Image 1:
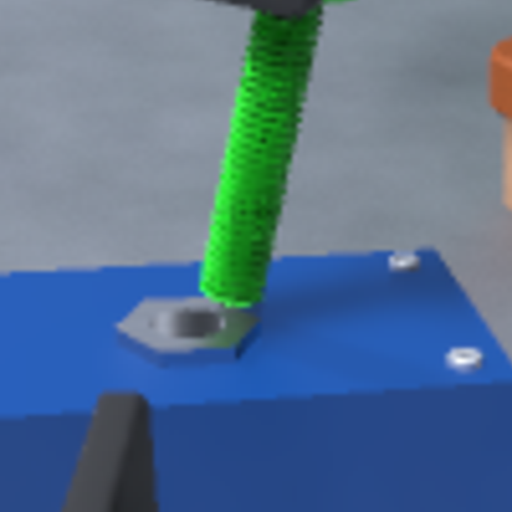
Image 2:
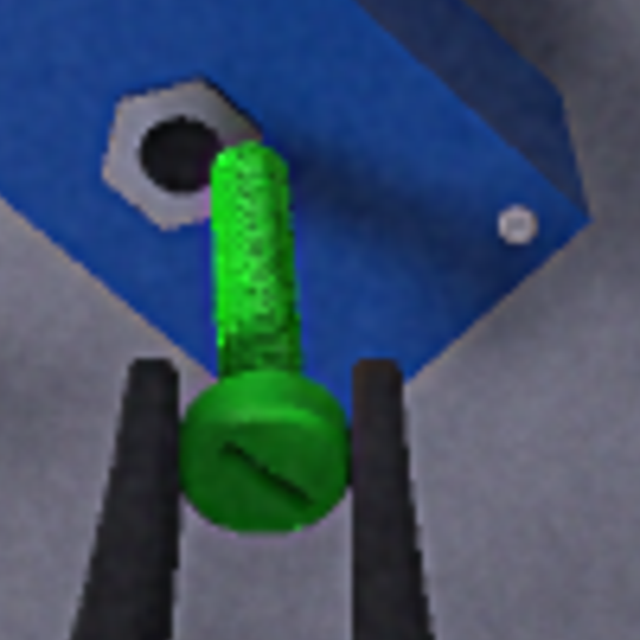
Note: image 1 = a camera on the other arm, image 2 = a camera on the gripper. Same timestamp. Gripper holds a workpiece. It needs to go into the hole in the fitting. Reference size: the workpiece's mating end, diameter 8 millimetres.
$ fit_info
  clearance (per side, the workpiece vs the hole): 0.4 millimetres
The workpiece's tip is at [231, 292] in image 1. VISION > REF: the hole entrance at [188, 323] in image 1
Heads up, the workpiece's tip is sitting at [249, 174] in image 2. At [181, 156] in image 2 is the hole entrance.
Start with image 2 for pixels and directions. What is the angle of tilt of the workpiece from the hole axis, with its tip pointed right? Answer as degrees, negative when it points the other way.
-4
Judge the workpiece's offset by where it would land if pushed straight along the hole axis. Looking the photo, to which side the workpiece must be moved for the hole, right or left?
Left
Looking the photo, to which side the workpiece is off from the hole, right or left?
Right
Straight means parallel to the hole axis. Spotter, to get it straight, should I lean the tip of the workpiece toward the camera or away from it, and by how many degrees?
Away from the camera, 10°
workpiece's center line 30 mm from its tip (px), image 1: [278, 60]
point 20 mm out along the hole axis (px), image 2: [169, 244]
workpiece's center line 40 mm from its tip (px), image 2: [264, 436]
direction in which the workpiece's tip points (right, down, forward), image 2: [-0.03, -0.59, 0.81]
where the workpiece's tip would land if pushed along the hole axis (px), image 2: [250, 166]
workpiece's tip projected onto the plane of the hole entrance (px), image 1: [230, 306]
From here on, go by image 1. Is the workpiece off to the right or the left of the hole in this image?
The right
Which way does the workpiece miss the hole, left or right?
right
